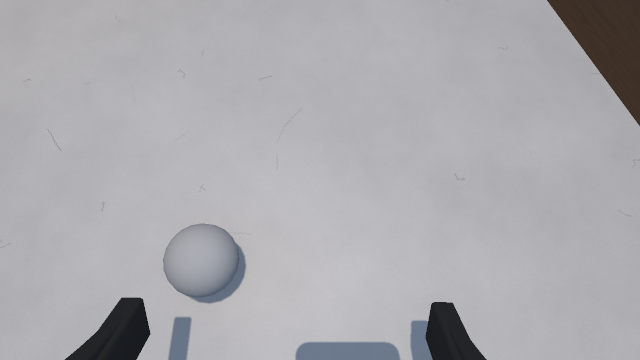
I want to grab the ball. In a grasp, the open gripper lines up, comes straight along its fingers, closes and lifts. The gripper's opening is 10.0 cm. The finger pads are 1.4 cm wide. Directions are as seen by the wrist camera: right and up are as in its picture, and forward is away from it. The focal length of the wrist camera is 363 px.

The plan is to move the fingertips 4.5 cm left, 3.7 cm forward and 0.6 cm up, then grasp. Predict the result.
It's held firmly, and lifts cleanly.

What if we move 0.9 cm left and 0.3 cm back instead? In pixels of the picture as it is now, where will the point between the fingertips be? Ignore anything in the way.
(262, 321)

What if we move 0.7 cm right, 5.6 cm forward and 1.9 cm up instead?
(310, 238)

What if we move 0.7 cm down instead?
(288, 337)

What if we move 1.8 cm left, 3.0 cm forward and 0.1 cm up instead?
(253, 289)

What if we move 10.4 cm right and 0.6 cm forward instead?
(567, 311)
